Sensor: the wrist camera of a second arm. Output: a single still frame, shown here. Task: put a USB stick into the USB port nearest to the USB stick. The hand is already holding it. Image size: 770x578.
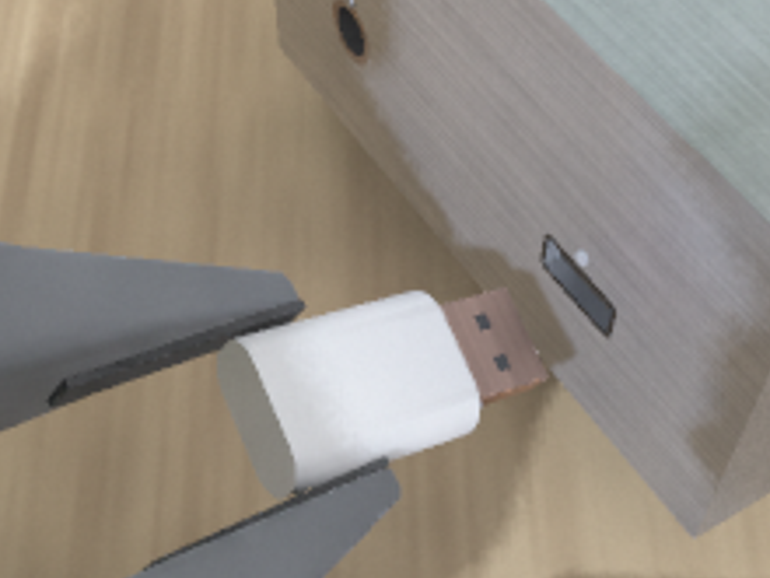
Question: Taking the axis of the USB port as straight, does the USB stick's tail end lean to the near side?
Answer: yes
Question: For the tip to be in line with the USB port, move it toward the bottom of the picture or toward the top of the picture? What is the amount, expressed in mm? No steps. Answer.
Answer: 2.3 mm up
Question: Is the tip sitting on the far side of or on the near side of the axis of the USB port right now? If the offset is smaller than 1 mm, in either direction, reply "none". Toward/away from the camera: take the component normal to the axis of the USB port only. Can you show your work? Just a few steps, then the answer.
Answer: Tip at (518, 338), USB port at (577, 285)
Gap along the axis ≈ 8.1 mm
Pushed straight in, it lands at (572, 309)
Its miss has a component of 15.4 px to the far side
Scale that way ≈ 3.79 px/mm
Offset = 15.4 / 3.79 = 4.1 mm
So: far side
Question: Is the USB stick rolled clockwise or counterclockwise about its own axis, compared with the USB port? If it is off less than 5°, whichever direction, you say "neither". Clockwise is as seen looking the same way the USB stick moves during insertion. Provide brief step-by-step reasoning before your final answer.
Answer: Across its tip, its midline runs from (497, 293) to (539, 383)
Matched to the USB port, that would run from (489, 304) to (548, 374)
So it's rolled about 21° clockwise
So: clockwise
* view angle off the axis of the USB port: 63°
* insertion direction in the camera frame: [0.85, -0.45, 0.28]
